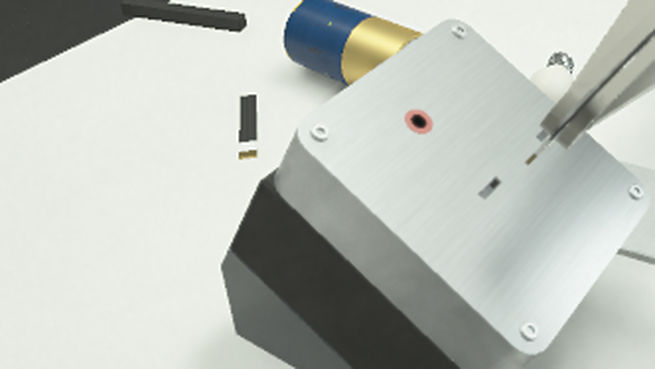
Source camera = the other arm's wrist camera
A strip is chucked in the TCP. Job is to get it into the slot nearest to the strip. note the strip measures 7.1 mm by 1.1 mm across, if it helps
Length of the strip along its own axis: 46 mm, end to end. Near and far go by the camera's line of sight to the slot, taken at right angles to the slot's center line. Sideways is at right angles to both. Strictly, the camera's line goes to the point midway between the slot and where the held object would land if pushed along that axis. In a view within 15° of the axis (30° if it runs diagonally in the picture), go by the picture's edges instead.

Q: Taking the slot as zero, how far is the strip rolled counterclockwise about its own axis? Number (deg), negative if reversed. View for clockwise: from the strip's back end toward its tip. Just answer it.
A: -1
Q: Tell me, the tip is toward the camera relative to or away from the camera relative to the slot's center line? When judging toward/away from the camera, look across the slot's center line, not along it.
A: Toward
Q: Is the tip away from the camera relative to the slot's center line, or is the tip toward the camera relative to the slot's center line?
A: Toward
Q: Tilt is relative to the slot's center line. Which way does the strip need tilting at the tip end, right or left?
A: Right
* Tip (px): (534, 156)
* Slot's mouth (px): (490, 188)
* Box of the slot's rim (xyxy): [478, 177, 501, 199]
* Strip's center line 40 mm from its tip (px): (636, 50)
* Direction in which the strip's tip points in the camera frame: [-0.48, 0.56, 0.67]
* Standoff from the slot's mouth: 22.8 mm
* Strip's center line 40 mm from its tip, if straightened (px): (626, 49)
